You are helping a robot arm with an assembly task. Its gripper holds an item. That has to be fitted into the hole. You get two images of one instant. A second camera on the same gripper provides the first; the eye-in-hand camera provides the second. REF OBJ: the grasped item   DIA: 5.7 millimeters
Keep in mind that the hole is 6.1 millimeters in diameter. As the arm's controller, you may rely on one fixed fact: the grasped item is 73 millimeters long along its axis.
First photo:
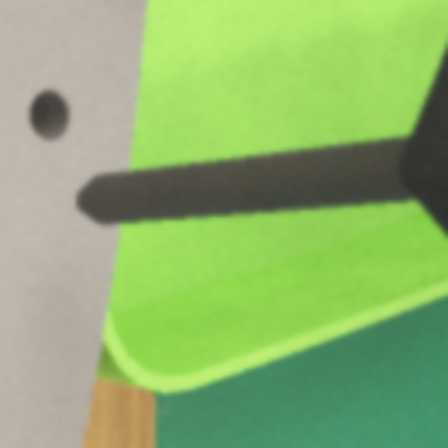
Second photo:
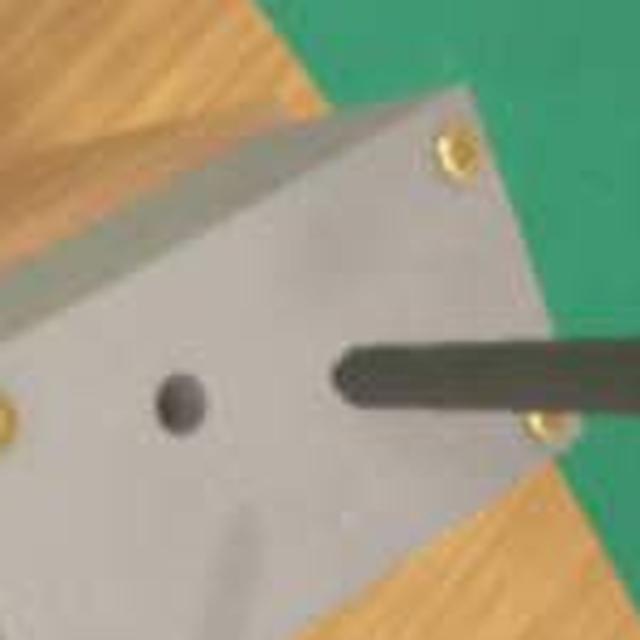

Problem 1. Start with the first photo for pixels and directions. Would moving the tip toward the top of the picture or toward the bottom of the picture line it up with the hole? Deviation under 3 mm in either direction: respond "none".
up
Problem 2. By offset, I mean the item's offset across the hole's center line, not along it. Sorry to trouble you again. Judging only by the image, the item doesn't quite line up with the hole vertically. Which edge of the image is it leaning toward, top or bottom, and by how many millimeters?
Bottom, 9.9 mm
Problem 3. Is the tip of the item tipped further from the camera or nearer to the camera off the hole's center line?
nearer
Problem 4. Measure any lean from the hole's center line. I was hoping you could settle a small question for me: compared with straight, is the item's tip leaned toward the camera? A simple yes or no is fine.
Yes
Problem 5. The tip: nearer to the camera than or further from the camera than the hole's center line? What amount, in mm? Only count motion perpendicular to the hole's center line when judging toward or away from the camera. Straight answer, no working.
nearer, 3.8 mm
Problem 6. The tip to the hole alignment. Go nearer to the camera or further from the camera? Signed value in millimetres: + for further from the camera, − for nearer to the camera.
3.8
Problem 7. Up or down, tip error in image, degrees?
Down 4°
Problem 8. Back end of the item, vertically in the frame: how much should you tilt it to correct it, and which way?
4°, down
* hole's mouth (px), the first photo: x=50, y=115
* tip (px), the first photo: x=85, y=201
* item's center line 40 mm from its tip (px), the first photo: x=335, y=176
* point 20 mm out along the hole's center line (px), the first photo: x=145, y=110
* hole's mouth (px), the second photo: x=182, y=404
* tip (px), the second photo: x=342, y=376
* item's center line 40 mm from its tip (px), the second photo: x=603, y=376
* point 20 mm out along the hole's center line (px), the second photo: x=298, y=408
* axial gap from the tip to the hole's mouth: 13.1 mm
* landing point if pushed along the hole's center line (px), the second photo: x=266, y=376
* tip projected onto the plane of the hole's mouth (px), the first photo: x=25, y=198
